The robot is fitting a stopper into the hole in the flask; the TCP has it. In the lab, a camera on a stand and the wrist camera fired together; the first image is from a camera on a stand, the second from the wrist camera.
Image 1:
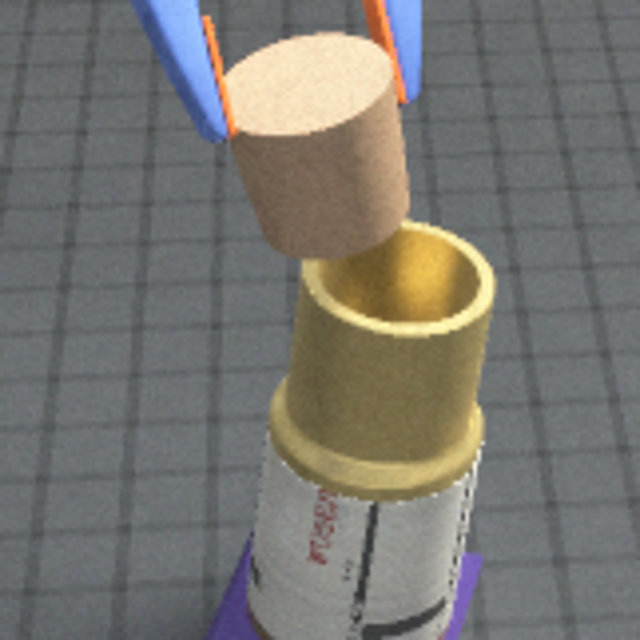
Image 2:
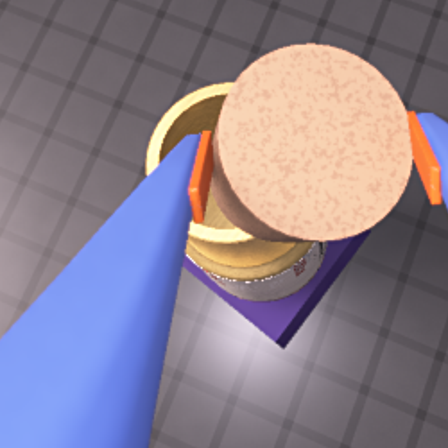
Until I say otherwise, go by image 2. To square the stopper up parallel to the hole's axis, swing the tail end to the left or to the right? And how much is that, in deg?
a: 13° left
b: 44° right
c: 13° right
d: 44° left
a
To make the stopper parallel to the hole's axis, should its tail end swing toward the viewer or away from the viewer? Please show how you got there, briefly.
Leading end at (277, 171)
30 mm back along its center line: (315, 140)
If it were straight, that would be at (265, 122)
The difference has a component of 31.5 px toward the viewer
At about 5.56 px/mm, that's 31.5 / 5.56 = 5.7 mm
Its tail end leans asin(5.7 / 30) = 11° that way, so its leading end points away from the viewer
Answer: Away
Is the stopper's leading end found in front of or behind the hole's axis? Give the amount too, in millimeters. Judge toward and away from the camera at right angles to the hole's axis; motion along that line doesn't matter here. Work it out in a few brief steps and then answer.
Image 2: leading end at (277, 171), hole at (227, 159)
Image 1: leading end at (336, 214), hole at (399, 274)
Let g be the gap along the axis, d the offset away from image 2's camera, and s the offset to the right in image 2
s ≈ 9.4 mm
In image 2 it looks -6.6 mm out along the axis: 0.32 g + 0.94 d - 0.08 s = -6.6
In image 1 it looks 9.9 mm out along the axis: 0.81 g - 0.39 d - 0.44 s = 9.9
Solving: g = 12.3 mm, d = -10.4 mm
Answer: In front, 10.4 mm
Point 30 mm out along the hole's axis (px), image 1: (418, 149)
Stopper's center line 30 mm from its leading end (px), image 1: (305, 88)
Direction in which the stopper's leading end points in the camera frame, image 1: [0.12, 0.84, 0.53]
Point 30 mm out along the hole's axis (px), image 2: (207, 113)
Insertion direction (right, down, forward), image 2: [0.13, 0.36, 0.93]
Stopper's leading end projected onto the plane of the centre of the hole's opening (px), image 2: (281, 186)
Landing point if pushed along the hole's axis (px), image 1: (329, 265)
